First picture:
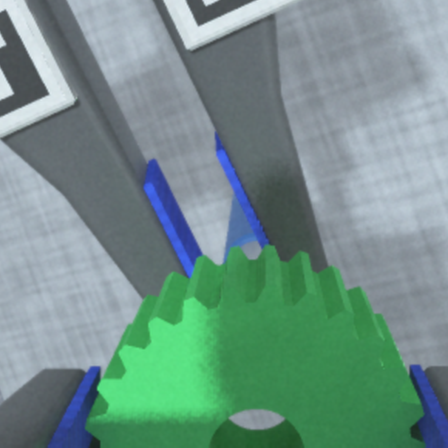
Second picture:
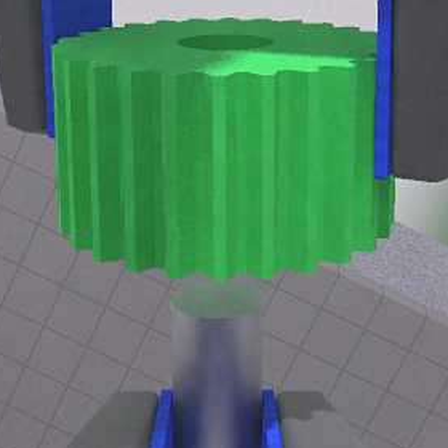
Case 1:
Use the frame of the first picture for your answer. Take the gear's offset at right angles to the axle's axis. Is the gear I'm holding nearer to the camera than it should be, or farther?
It's farther than it should be.
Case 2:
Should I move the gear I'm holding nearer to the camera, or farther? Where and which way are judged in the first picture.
I should move it nearer.
